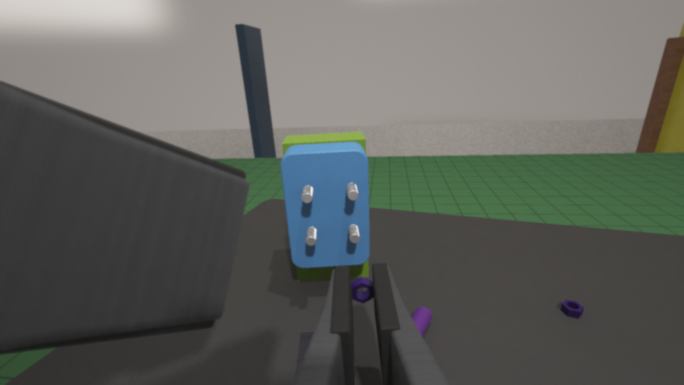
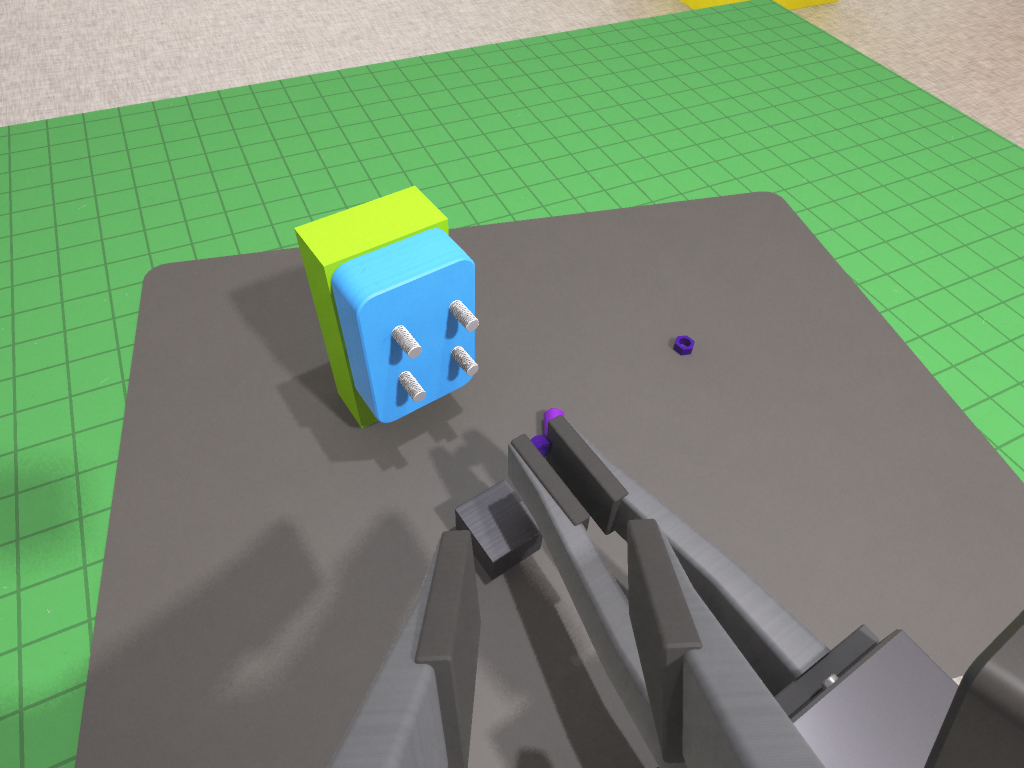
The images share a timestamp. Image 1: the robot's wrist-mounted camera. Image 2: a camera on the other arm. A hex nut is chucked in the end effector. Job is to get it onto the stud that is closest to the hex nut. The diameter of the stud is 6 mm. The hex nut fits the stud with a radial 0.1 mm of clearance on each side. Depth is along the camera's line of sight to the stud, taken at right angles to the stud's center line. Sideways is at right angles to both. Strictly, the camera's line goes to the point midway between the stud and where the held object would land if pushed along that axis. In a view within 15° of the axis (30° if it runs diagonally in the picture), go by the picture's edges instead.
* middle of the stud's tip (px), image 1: (354, 238)
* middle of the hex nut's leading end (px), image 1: (361, 286)
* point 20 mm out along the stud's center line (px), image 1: (357, 257)
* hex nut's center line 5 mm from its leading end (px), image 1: (362, 293)
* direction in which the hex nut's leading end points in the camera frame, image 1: [-0.04, -0.36, 0.93]
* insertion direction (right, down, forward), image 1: [-0.04, -0.36, 0.93]
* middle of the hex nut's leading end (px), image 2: (533, 443)
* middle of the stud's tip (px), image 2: (473, 370)
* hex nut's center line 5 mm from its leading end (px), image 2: (541, 452)
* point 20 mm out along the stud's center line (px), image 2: (500, 402)
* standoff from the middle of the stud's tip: 42.5 mm
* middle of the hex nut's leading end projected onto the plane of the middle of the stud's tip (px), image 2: (472, 371)
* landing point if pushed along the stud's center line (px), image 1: (354, 240)
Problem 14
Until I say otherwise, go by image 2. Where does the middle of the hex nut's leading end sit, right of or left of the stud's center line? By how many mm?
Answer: left, 0.4 mm
